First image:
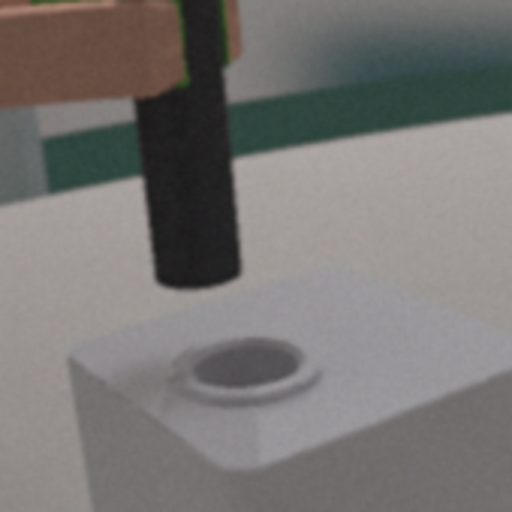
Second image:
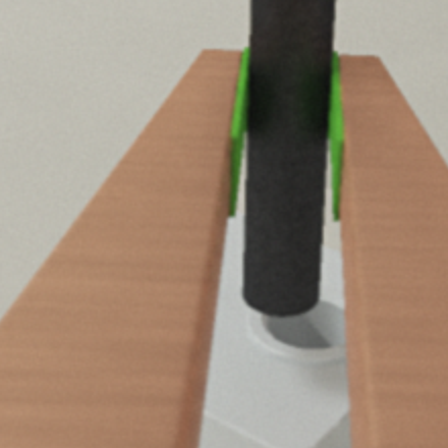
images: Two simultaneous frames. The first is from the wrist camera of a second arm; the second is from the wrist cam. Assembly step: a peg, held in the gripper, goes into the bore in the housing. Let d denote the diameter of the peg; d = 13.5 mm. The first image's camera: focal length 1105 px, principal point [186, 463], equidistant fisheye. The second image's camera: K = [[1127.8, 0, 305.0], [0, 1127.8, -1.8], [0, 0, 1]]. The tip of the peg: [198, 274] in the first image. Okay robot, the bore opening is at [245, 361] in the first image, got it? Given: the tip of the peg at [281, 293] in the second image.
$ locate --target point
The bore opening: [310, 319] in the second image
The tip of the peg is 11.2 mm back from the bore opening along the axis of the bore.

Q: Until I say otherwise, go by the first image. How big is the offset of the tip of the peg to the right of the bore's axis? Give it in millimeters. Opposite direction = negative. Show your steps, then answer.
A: Bottom at [198, 274], bore at [245, 361]
Gap along the axis ≈ 11.2 mm
Pushed straight in, it lands at [205, 341]
Its miss has a component of 37.9 px left
Scale that way ≈ 6.54 px/mm
Offset = 37.9 / 6.54 = 5.8 mm
Final answer: -5.8
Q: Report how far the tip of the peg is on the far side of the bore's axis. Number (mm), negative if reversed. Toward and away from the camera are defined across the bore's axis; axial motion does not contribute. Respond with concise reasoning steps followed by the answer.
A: The first image: bottom at [198, 274], bore at [245, 361]
The second image: bottom at [281, 293], bore at [310, 319]
Let g be the gap along the axis, d the offset away from the first image's camera, and s the offset to the right in the first image
s ≈ -5.8 mm
In the first image it looks 13.9 mm out along the axis: 0.91 g + 0.41 d + 0.01 s = 13.9
In the second image it looks -5.2 mm across the axis (right is positive): -0.88 d - 0.47 s = -5.2
Solving: g = 11.3 mm, d = 9.0 mm
Final answer: 9.0
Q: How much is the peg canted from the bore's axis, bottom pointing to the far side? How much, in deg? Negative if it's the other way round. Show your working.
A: If it were straight, the peg would be seen about 70° from end-on
It's seen about 70° from end-on
Its top leans 70 - 70 = 0°
Final answer: 0
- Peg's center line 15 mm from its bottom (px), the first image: [188, 180]
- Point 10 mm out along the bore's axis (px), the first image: [240, 299]
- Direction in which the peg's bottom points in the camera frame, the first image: [0.10, 0.87, 0.49]
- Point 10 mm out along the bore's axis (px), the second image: [312, 271]
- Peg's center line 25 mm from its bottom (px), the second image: [286, 163]
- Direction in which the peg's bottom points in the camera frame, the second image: [-0.04, 0.94, 0.33]
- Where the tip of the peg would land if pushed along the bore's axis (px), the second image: [278, 348]
